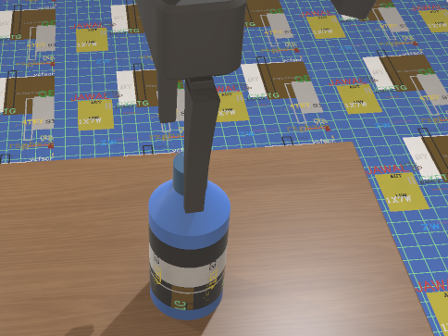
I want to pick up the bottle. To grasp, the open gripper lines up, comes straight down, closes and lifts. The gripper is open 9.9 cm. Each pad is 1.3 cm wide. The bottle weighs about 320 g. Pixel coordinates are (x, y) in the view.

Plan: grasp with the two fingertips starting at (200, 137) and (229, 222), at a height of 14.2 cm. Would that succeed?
No.
